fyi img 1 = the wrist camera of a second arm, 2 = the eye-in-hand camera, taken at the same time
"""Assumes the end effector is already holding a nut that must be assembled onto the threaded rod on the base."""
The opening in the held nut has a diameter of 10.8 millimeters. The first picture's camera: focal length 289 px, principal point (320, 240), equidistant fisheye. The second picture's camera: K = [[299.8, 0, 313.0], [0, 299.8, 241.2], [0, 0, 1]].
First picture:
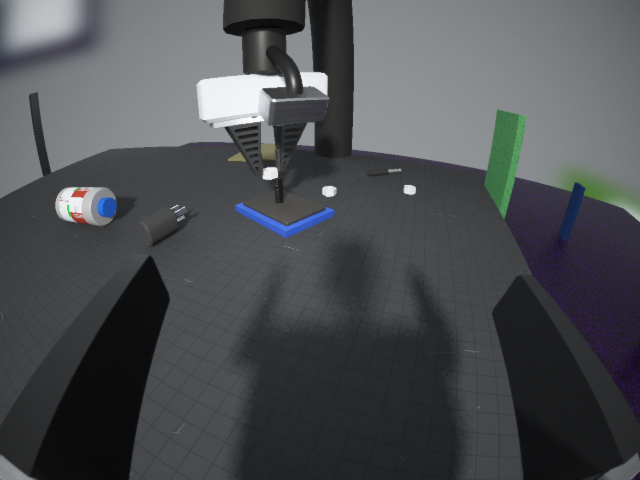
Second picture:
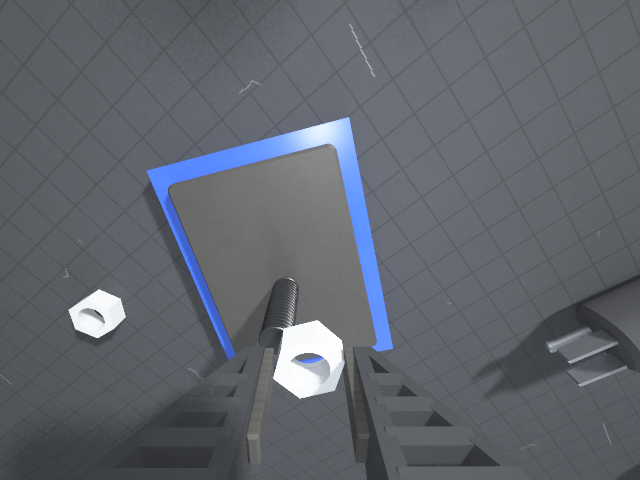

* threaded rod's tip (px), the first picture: (278, 177)
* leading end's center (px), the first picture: (270, 177)
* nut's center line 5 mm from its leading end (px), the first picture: (269, 172)
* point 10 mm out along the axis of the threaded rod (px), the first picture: (277, 168)
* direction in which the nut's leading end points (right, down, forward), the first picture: [0.00, 0.85, 0.53]
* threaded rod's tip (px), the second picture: (275, 341)
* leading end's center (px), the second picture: (308, 347)
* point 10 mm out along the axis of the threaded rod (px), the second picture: (269, 368)
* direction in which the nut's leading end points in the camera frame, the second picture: [-0.01, -0.34, 0.94]
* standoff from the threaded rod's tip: 1.7 mm
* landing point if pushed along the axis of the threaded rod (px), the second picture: (309, 343)
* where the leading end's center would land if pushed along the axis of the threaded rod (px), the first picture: (270, 178)
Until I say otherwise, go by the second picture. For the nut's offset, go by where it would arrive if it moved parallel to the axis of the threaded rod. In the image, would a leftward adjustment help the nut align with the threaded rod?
Yes
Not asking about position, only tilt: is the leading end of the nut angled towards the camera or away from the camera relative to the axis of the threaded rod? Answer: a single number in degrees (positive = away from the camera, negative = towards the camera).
1
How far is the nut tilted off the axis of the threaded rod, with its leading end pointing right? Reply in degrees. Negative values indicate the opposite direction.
-1
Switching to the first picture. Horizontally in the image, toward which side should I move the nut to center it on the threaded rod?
The right.
